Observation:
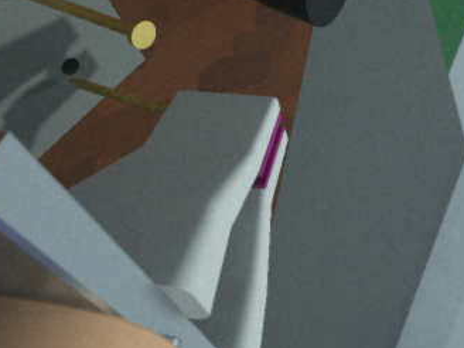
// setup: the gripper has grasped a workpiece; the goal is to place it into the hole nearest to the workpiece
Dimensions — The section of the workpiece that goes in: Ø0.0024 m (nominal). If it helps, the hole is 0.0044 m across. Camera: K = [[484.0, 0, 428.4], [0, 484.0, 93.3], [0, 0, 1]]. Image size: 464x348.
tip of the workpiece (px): (69, 80)
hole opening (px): (70, 66)
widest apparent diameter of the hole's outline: 19 px
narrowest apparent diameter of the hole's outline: 15 px
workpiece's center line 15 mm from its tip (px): (121, 96)
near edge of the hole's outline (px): (63, 63)
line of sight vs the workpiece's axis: 44.0°
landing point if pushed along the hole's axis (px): (64, 78)

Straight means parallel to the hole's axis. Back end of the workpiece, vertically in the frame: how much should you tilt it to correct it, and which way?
3.4°, down

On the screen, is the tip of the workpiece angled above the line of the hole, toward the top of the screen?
No

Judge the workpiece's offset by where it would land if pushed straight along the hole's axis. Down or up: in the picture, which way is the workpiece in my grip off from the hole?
down

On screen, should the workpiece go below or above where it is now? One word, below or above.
above
